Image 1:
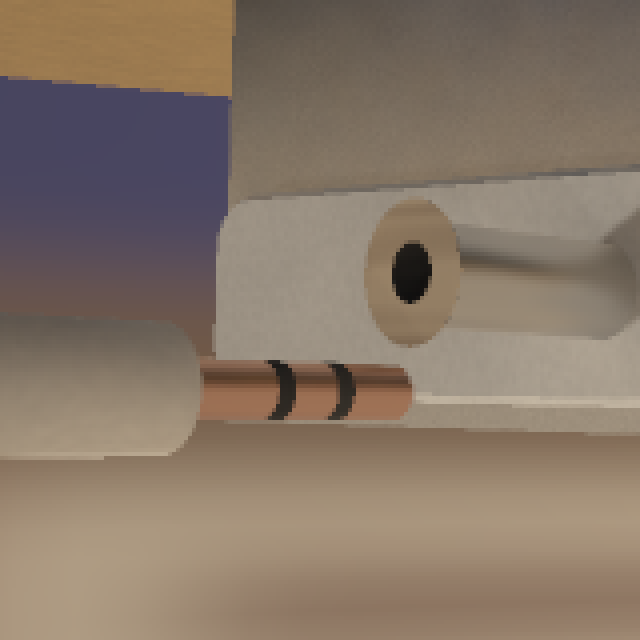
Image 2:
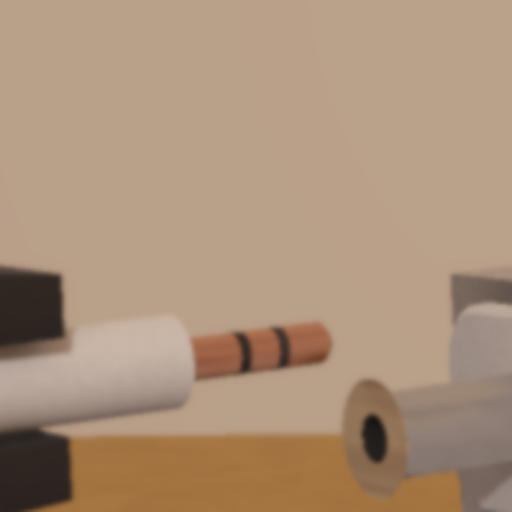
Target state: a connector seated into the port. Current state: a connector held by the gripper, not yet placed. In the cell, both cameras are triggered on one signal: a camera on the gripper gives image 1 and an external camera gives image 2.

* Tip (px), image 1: [401, 392]
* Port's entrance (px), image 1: [412, 272]
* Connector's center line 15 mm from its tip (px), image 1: [141, 388]
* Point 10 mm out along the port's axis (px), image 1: [253, 256]
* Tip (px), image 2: [324, 341]
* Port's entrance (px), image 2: [374, 438]
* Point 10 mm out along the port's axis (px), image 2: [268, 456]
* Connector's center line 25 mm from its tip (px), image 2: [44, 379]
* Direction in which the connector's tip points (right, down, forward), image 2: [0.79, -0.05, 0.61]
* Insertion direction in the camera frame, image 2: [0.78, -0.05, 0.62]
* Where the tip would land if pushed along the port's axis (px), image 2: [350, 338]
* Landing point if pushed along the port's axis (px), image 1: [438, 393]
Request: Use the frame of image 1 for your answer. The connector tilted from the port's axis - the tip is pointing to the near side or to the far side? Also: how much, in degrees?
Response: Far side, 0.9°
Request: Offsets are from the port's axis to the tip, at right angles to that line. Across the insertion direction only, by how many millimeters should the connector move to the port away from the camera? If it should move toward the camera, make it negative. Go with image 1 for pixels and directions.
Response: +3.4 mm
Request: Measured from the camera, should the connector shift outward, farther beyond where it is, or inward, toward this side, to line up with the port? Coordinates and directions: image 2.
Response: Inward
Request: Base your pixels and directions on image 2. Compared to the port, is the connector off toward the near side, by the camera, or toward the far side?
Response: Toward the far side, 1.6 mm.
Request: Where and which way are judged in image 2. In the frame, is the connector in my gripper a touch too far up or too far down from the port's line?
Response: up
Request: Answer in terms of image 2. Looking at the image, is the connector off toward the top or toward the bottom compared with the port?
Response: It's off toward the top of the image.
